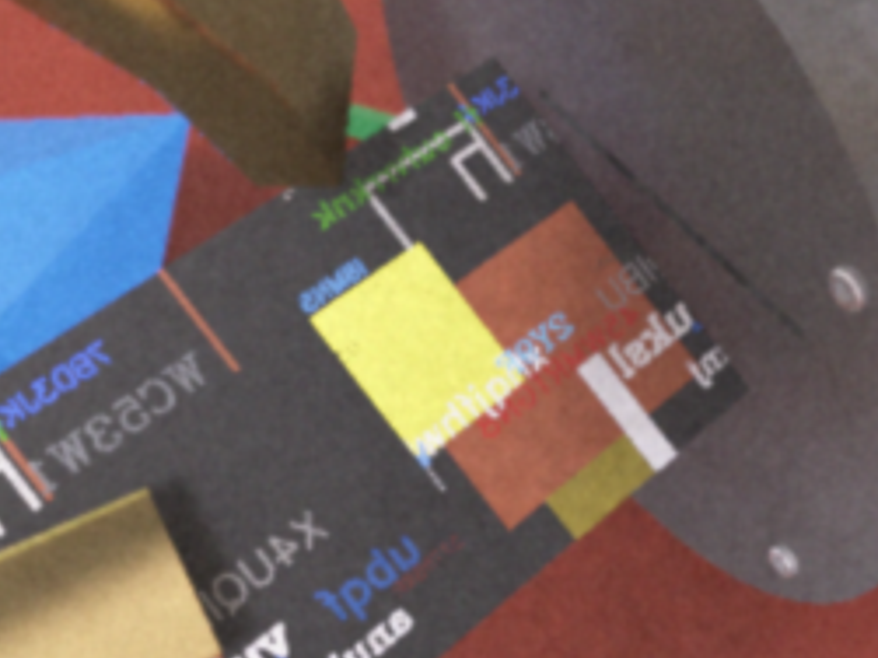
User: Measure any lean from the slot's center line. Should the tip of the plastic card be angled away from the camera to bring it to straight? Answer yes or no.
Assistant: yes

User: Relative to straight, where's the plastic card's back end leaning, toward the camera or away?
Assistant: It's leaning away from the camera.

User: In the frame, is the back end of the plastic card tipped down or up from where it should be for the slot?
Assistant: down

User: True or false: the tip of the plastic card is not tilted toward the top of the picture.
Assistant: False

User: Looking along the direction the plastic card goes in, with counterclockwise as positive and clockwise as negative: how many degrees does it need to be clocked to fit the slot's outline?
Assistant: 31°

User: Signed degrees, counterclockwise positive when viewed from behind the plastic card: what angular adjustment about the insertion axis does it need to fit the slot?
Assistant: +31

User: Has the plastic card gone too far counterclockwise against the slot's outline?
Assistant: No
